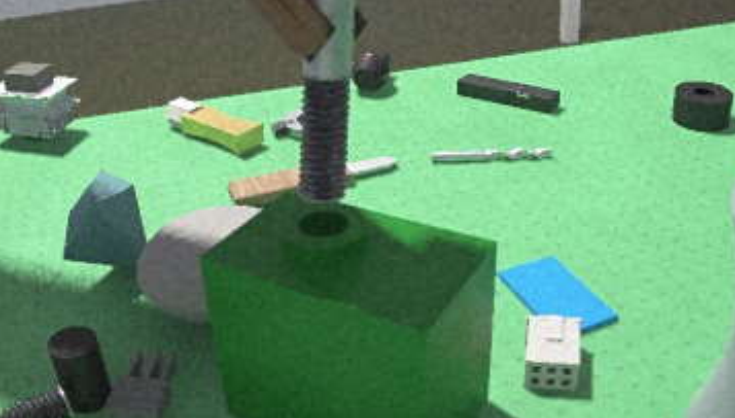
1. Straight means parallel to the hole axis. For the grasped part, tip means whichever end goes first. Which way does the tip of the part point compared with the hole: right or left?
Left

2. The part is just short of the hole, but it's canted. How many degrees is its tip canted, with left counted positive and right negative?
+6°

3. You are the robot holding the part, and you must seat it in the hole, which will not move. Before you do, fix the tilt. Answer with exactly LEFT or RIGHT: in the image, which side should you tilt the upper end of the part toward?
LEFT

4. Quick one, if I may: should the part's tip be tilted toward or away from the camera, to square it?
Away
